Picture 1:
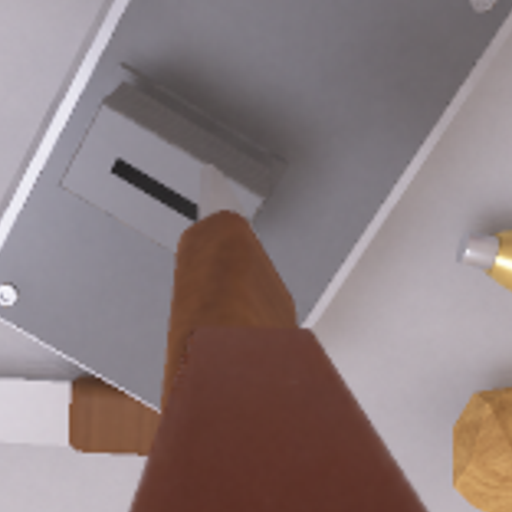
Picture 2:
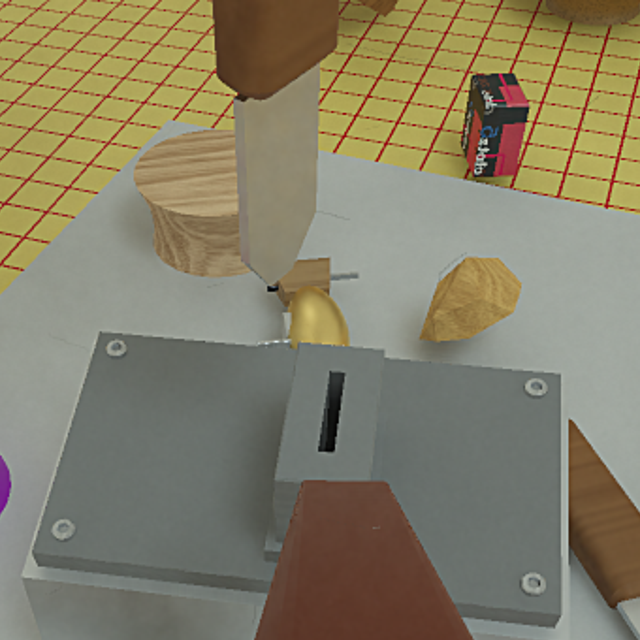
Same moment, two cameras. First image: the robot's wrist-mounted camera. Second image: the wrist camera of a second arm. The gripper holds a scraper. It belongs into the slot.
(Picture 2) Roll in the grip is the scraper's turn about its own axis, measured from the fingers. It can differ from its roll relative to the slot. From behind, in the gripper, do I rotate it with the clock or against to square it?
with

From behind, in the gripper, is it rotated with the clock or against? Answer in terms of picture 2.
against

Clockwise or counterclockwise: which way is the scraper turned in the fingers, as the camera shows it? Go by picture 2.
counterclockwise

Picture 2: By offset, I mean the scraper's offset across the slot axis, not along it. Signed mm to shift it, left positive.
-9.5 mm

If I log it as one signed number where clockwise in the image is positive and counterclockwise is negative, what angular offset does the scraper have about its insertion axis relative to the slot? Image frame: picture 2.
30°

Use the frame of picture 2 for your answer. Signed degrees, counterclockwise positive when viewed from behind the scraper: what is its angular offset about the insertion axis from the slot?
-30

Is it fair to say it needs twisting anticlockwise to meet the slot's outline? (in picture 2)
Yes

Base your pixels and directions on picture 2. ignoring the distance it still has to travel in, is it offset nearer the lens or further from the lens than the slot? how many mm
further from the lens, 11.8 mm

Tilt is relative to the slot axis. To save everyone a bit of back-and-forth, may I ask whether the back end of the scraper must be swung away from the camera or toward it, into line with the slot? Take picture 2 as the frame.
Toward
